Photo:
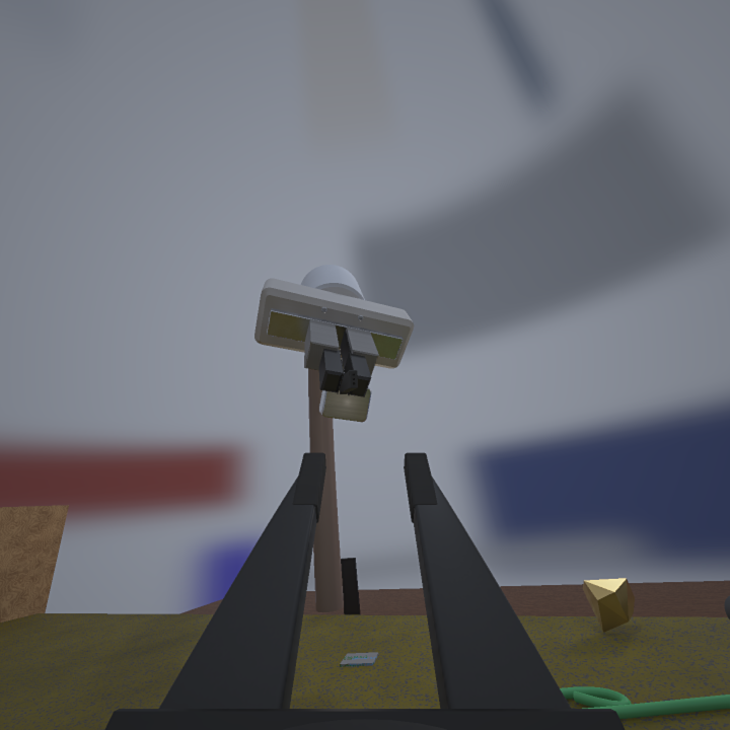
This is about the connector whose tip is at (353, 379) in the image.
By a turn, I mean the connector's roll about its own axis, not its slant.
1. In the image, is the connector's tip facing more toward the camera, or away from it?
Toward

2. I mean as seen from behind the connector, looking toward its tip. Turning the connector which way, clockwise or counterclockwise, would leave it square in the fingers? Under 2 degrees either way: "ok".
Counterclockwise
